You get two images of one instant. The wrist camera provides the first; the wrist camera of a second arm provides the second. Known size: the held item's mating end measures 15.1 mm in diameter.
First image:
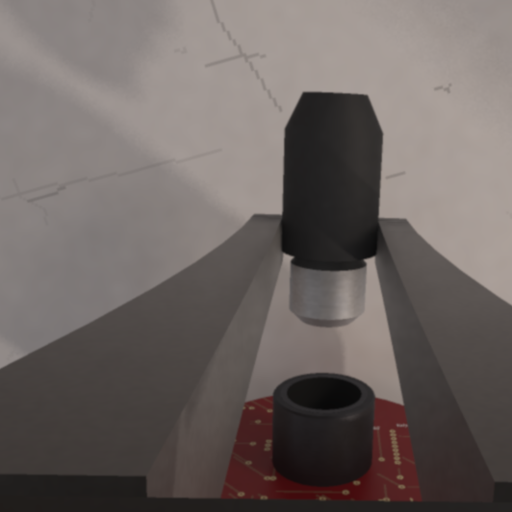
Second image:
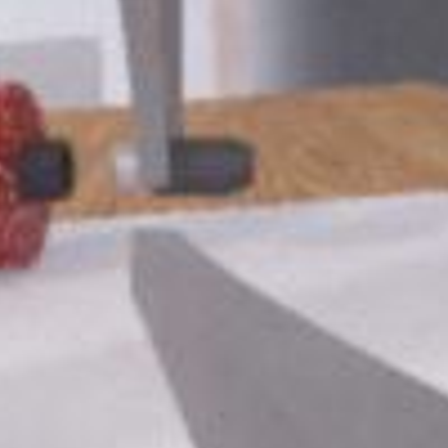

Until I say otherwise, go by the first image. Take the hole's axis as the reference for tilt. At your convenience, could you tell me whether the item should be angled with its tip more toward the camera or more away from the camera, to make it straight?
Away
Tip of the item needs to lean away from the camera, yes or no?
Yes
